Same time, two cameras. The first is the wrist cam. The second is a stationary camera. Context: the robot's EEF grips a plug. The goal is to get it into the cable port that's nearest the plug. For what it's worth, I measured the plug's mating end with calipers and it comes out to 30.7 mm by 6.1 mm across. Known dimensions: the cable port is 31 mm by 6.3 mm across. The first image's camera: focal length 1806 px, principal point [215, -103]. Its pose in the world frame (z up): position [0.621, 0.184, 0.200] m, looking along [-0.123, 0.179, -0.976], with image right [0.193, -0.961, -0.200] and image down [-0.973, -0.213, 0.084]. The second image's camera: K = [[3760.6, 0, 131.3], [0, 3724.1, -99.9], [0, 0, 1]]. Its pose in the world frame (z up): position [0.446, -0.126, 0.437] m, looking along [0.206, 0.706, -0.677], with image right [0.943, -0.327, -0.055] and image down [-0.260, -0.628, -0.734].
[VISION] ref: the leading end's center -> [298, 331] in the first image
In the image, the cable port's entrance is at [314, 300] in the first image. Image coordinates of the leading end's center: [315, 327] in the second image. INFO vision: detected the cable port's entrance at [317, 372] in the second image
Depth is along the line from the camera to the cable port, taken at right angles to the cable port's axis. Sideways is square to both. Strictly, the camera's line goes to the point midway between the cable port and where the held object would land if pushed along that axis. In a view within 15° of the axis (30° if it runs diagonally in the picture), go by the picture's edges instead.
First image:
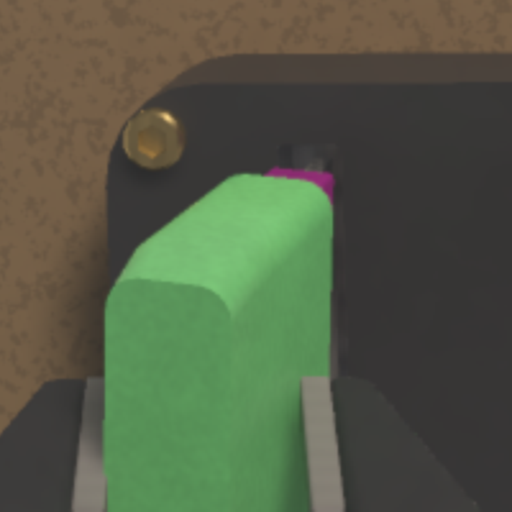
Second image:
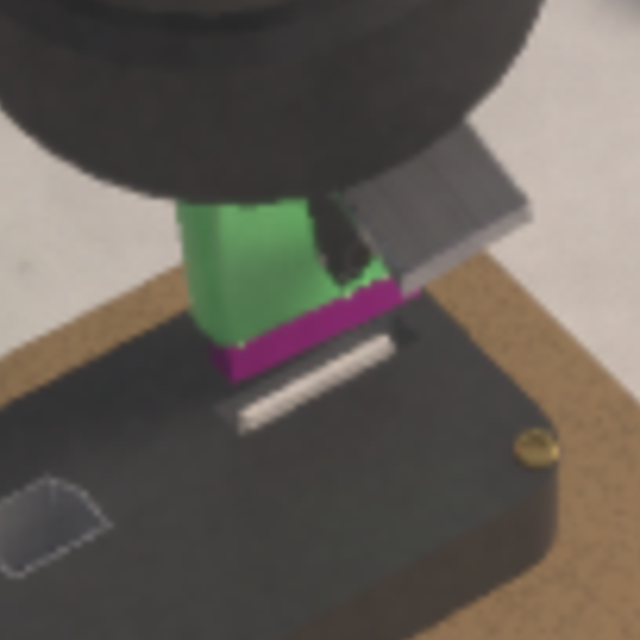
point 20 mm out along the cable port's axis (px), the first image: [280, 368]
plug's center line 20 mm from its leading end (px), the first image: [232, 408]
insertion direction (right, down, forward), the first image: [0.20, -0.08, 0.98]
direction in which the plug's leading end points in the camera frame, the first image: [0.32, -0.09, 0.94]
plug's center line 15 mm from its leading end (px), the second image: [305, 248]
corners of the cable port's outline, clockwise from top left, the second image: [213, 407], [393, 310], [419, 338], [238, 436]
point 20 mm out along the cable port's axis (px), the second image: [314, 279]
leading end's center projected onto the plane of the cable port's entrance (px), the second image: [317, 372]
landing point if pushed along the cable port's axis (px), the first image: [314, 299]
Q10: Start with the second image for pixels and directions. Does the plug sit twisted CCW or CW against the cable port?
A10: It sits twisted 3° CW.
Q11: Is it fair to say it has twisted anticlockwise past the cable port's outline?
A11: No
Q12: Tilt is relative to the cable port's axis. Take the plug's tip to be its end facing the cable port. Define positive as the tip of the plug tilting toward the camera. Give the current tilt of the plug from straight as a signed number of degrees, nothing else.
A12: 6
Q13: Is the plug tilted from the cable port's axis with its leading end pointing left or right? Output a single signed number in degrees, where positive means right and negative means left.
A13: 4
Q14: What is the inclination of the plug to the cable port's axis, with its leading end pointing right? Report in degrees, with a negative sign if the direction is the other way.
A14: 4
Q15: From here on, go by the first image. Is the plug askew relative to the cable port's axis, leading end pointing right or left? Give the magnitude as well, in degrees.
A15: right, 6°
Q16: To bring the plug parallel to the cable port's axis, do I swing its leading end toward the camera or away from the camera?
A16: away
